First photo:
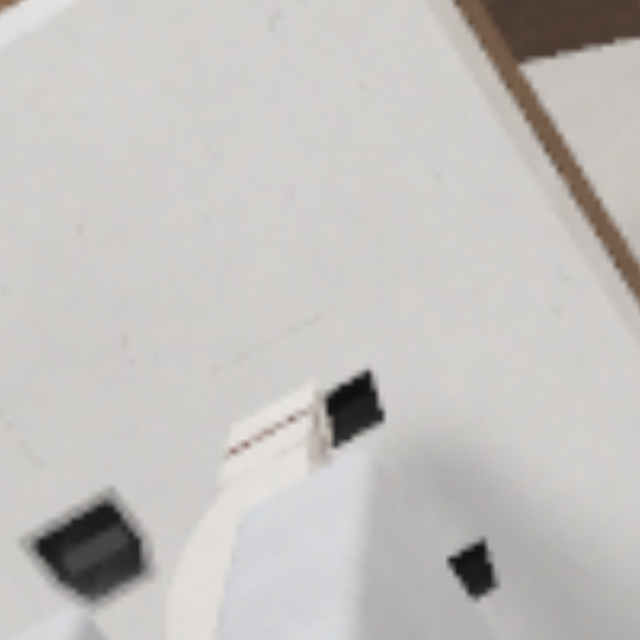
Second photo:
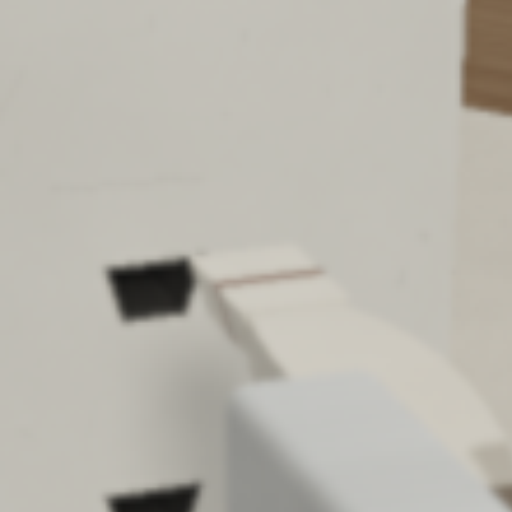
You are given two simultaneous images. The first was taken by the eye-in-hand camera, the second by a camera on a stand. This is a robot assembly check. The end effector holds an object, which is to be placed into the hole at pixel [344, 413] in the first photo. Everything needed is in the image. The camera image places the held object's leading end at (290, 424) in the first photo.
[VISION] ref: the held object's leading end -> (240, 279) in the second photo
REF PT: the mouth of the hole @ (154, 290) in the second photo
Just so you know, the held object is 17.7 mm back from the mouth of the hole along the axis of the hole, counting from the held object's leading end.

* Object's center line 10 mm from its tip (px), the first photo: (280, 477)
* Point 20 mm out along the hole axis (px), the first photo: (339, 515)
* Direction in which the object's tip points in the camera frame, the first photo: [0.01, -0.38, 0.93]
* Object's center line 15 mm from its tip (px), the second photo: (312, 353)
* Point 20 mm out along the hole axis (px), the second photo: (246, 392)
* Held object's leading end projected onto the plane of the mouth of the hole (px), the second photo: (158, 193)
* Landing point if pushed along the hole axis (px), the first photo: (298, 340)

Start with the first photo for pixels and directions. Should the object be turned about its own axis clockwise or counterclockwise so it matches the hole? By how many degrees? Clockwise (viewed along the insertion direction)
0 deg

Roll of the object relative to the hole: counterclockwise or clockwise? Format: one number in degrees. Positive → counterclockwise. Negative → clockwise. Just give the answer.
0

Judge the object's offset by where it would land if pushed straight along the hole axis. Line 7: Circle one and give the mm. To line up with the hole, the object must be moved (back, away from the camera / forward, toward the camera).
Back, away from the camera, 6.6 mm

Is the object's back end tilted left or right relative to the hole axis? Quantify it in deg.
Left, 2 deg

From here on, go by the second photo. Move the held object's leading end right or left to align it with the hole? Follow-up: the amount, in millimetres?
Left, 0.3 mm
